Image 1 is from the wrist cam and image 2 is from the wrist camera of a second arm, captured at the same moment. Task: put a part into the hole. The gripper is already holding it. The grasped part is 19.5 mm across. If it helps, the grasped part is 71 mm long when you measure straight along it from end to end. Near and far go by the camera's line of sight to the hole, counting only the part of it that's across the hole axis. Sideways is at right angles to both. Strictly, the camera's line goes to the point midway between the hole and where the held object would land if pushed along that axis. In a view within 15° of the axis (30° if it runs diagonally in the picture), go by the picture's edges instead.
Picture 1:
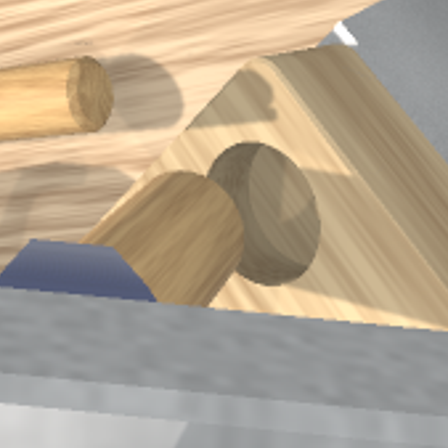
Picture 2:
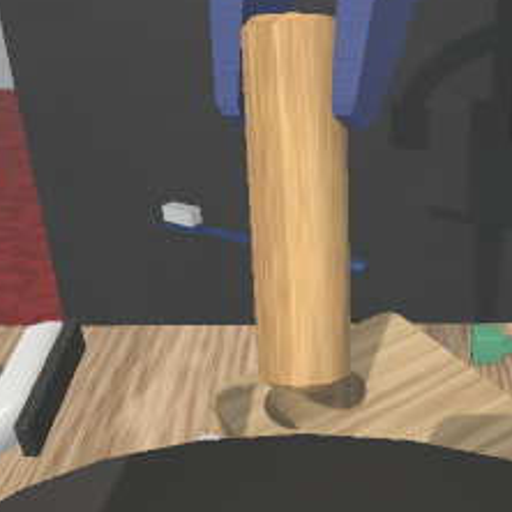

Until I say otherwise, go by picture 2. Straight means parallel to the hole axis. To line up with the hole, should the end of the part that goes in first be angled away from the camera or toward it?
away
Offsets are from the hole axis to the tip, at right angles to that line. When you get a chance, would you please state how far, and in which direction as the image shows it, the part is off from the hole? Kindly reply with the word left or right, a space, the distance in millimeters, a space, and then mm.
left 1.4 mm
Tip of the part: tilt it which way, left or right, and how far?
10° to the right
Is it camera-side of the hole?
Yes.
